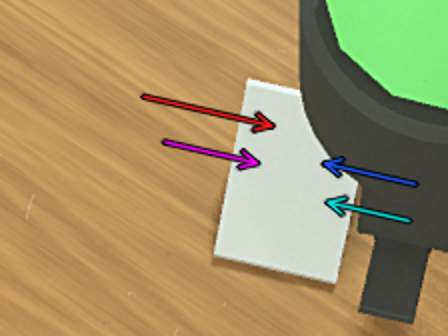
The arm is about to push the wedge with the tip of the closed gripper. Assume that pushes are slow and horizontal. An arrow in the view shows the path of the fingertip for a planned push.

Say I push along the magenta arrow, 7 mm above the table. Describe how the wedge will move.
It slides along with almost no turn.
